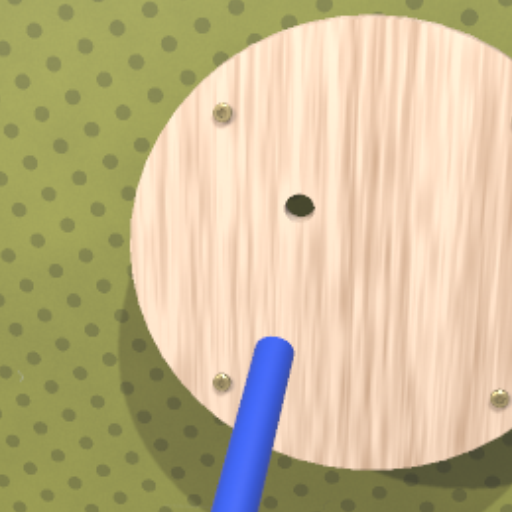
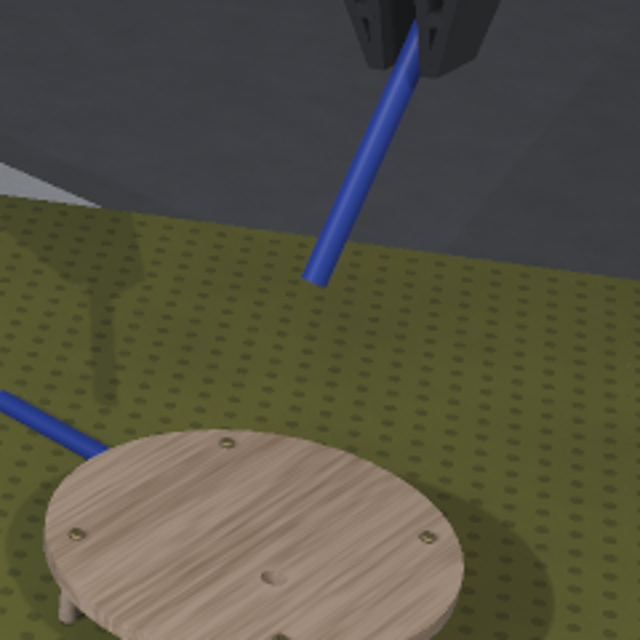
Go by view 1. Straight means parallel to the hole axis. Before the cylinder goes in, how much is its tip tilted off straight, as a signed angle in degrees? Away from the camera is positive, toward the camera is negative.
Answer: -21°

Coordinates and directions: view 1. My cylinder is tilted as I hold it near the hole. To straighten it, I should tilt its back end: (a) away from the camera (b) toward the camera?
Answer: b

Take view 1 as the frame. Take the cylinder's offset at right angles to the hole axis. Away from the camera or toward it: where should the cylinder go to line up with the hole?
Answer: Away from it

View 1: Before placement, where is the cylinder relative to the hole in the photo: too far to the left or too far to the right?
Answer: It's too far to the right.
